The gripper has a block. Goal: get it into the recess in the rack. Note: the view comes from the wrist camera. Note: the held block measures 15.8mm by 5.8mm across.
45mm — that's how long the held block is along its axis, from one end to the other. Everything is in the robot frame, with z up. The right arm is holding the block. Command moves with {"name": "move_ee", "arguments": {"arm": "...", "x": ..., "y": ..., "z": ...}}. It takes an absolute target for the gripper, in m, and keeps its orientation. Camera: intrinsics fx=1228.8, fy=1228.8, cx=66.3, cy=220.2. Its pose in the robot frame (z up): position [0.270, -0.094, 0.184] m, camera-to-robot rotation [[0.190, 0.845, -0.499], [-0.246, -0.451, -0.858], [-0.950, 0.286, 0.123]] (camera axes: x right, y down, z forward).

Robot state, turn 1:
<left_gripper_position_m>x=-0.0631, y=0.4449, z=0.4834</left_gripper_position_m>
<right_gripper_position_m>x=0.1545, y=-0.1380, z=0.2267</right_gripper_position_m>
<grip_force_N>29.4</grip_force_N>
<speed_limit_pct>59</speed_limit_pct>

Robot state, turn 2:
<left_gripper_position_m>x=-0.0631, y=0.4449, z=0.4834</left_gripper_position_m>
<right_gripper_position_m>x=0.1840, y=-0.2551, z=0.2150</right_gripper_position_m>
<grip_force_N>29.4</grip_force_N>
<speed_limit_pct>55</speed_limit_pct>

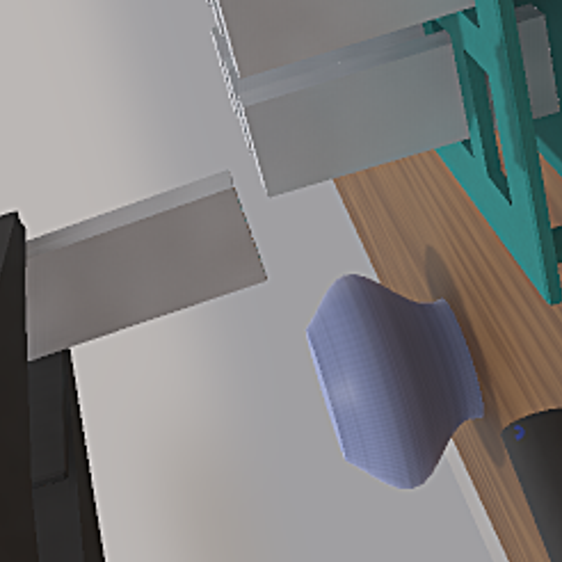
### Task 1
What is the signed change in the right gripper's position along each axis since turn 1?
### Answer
x=0.0295, y=-0.1171, z=-0.0117

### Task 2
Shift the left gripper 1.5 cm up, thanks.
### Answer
{"name": "move_ee", "arguments": {"arm": "left", "x": -0.0631, "y": 0.4449, "z": 0.4984}}
